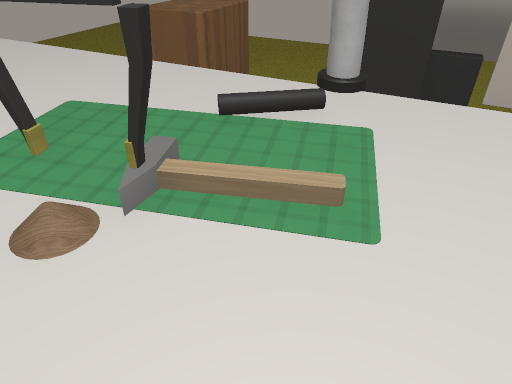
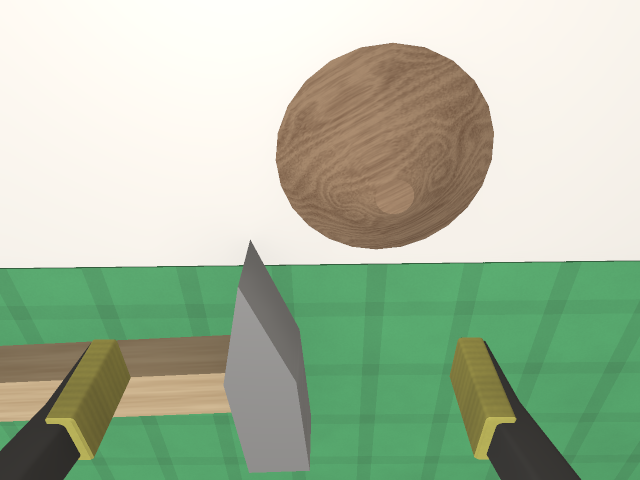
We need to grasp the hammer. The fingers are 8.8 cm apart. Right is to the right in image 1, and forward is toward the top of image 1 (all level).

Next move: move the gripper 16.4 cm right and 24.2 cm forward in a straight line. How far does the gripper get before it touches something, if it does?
All the way
